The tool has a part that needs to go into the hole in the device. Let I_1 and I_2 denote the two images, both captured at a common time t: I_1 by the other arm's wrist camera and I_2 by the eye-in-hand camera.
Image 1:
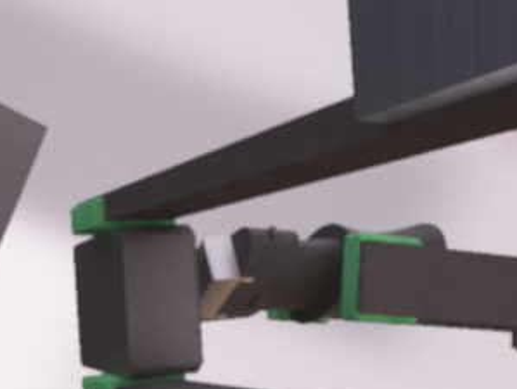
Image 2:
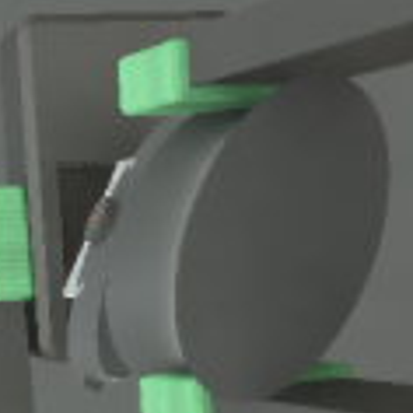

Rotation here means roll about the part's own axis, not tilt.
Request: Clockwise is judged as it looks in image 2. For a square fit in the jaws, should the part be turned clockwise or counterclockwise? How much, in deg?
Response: Counterclockwise, 28 degrees
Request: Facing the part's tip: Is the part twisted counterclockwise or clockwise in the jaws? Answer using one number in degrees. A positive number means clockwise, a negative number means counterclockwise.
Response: -28
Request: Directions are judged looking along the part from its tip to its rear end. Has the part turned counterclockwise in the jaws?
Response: Yes
